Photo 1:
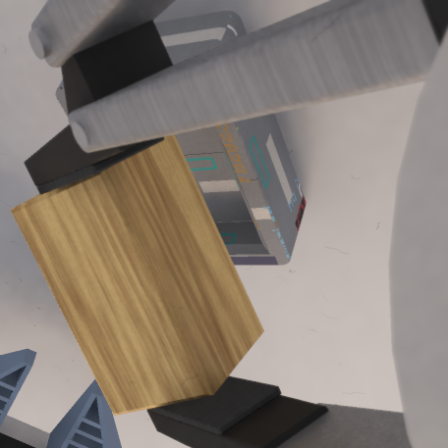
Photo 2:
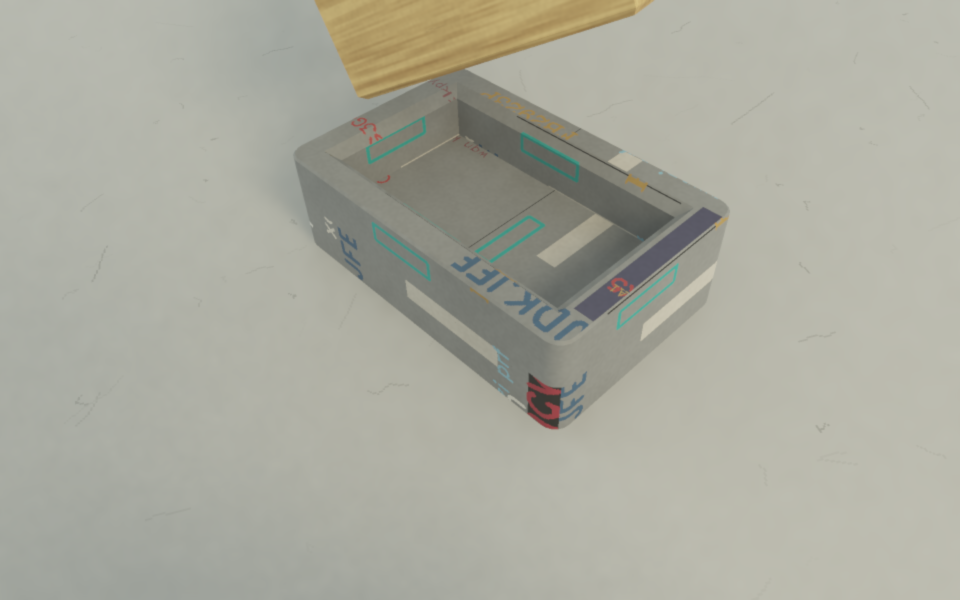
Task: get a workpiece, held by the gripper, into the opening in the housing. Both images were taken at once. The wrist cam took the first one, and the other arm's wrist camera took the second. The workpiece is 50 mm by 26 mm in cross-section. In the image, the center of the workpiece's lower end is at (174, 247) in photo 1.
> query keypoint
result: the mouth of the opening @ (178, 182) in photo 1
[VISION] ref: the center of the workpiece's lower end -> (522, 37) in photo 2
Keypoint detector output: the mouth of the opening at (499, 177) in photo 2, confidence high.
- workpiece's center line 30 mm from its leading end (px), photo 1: (110, 299)
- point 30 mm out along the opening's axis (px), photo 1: (141, 275)
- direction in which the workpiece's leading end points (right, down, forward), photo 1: [0.48, -0.39, 0.78]
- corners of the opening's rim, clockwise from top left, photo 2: (339, 151), (456, 89), (676, 207), (557, 298)
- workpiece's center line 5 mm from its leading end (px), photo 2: (511, 5)
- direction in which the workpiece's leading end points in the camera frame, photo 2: [0.37, 0.85, 0.38]
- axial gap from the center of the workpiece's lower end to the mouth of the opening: 22.5 mm
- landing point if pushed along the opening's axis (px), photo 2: (521, 158)
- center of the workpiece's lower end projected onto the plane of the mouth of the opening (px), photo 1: (200, 178)
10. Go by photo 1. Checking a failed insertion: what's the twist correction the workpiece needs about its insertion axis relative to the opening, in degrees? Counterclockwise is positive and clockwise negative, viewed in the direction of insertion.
-17°
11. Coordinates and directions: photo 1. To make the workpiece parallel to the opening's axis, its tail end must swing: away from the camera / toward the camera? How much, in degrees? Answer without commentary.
away, 24°
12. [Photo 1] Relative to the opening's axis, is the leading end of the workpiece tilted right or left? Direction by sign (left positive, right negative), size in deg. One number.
-16
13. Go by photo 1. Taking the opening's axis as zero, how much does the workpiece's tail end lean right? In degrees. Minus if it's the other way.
-16
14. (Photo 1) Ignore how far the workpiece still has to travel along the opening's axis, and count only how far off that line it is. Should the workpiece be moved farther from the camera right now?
Yes
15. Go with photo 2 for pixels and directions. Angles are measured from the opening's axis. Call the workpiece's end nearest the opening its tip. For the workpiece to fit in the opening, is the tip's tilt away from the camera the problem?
No
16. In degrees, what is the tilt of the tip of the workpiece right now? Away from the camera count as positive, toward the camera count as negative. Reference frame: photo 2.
-21°
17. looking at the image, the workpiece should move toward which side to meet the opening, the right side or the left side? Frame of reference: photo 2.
the left side
